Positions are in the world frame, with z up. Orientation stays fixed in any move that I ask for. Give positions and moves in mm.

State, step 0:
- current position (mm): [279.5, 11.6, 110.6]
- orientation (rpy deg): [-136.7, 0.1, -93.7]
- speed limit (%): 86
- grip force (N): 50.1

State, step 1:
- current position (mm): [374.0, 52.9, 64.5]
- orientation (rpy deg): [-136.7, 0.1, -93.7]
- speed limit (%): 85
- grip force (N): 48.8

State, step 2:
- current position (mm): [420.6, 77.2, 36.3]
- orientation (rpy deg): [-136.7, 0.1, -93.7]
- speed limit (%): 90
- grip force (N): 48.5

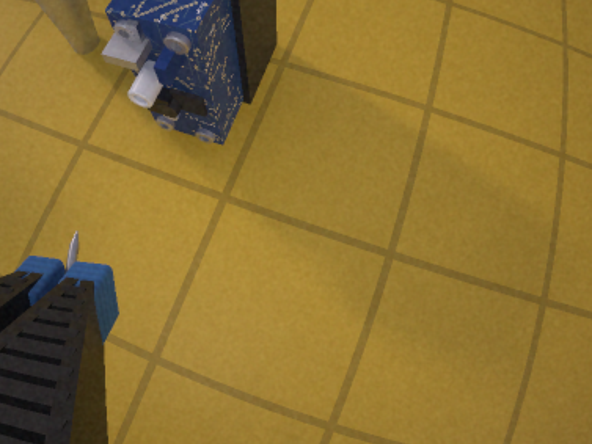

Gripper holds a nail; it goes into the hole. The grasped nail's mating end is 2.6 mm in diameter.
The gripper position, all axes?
[420.6, 77.2, 36.3]
